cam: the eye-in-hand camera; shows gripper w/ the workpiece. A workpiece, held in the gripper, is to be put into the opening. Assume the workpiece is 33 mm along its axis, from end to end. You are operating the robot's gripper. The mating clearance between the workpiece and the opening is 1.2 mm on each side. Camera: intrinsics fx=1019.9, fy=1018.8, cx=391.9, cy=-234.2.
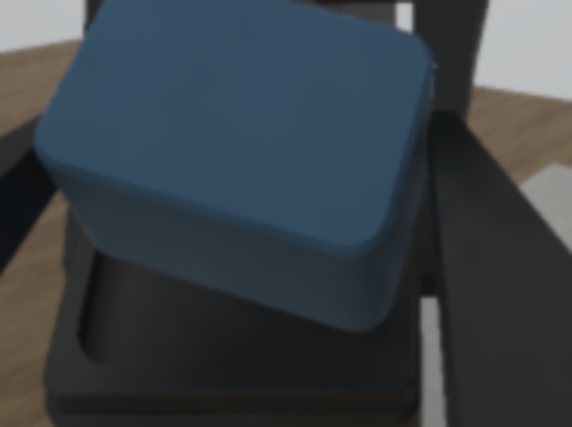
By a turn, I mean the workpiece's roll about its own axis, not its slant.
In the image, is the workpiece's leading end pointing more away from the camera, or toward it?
Away

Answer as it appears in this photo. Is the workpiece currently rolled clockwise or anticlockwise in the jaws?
Clockwise

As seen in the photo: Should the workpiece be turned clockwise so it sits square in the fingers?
No
